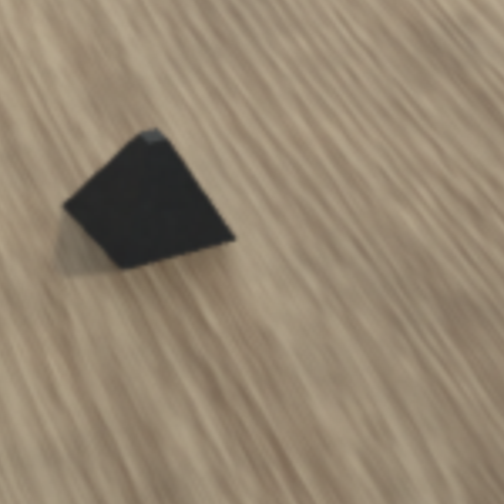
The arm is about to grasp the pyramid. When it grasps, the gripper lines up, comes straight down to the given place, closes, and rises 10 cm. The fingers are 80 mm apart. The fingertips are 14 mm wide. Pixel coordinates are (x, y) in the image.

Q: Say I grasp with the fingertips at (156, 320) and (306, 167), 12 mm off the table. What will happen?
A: The fingers miss it, and close on air.
